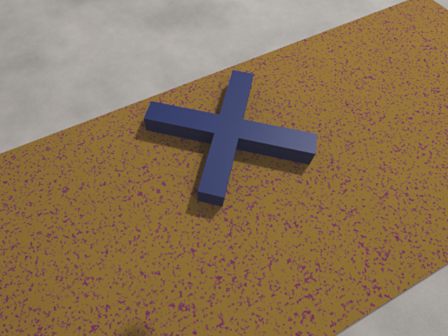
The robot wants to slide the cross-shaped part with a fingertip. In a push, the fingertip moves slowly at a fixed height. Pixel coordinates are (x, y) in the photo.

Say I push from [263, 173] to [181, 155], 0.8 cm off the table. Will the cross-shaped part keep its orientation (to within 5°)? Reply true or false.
false

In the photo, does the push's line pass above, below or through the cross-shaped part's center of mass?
Below it

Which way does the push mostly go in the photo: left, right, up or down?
left
